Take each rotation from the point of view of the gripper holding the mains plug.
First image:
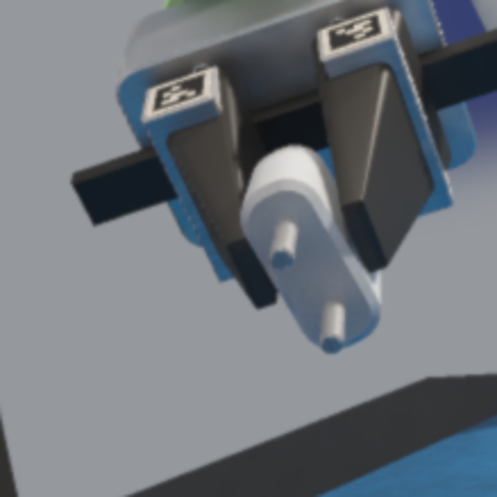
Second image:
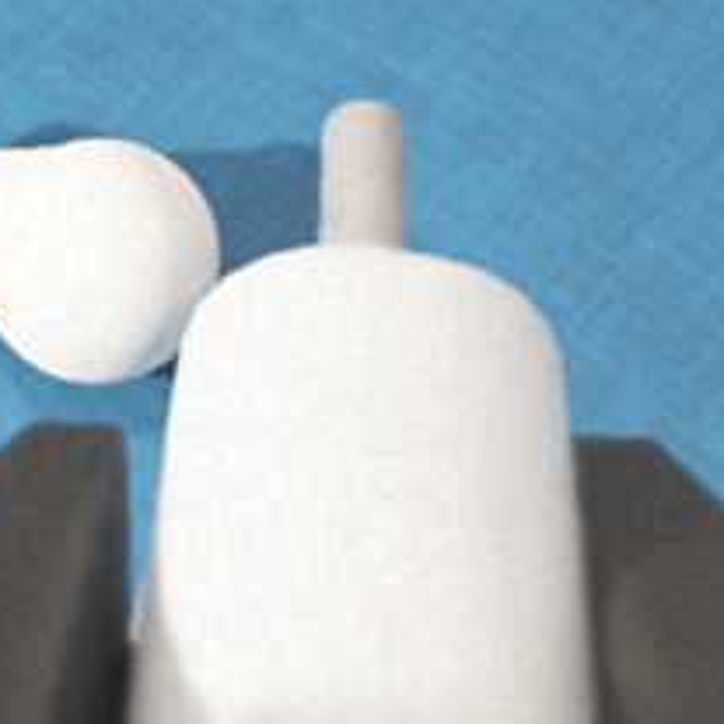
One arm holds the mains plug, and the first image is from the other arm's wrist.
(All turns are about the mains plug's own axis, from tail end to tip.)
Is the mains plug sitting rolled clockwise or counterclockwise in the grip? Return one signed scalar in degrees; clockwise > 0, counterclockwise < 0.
+9

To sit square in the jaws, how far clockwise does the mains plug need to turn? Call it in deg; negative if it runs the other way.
-9
